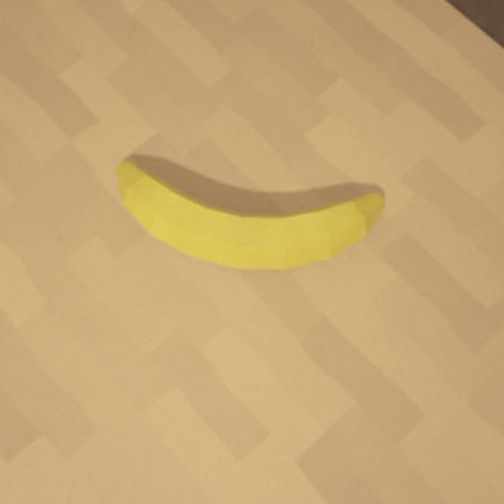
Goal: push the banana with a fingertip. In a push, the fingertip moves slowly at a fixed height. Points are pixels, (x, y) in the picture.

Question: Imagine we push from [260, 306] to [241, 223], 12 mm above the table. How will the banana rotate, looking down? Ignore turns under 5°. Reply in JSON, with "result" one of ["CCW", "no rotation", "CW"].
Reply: {"result": "no rotation"}
